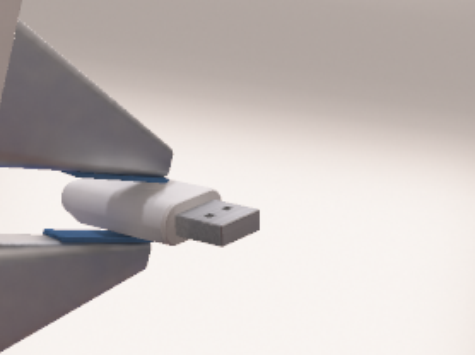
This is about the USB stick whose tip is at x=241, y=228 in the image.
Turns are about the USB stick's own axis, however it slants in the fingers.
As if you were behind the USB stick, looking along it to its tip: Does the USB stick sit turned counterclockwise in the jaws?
No
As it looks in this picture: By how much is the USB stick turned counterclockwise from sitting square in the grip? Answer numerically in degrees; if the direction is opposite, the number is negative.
18
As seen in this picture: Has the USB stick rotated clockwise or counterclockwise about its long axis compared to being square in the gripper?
Counterclockwise
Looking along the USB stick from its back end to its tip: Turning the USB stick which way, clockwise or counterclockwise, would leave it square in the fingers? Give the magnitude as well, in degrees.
Counterclockwise, 18 degrees
